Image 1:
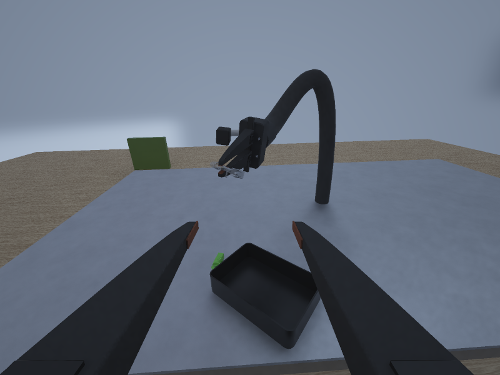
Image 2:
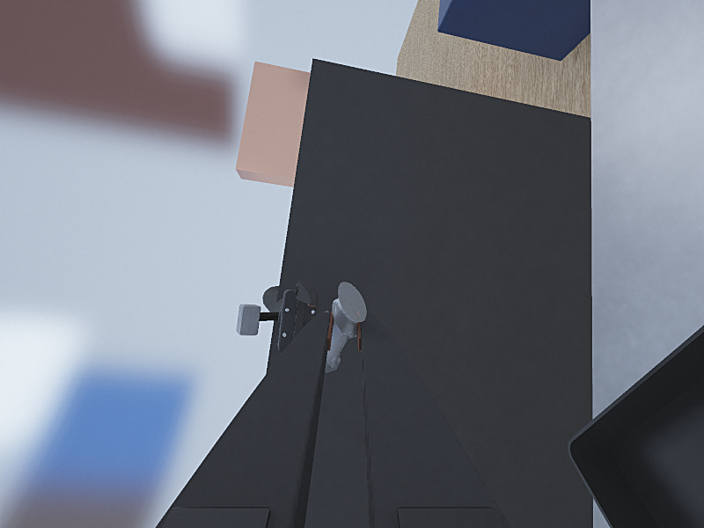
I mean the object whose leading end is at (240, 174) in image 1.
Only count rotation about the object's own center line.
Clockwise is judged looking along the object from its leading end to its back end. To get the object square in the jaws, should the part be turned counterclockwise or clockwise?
counterclockwise
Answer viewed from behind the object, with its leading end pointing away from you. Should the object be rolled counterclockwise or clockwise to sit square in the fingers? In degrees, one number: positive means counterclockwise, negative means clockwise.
-22
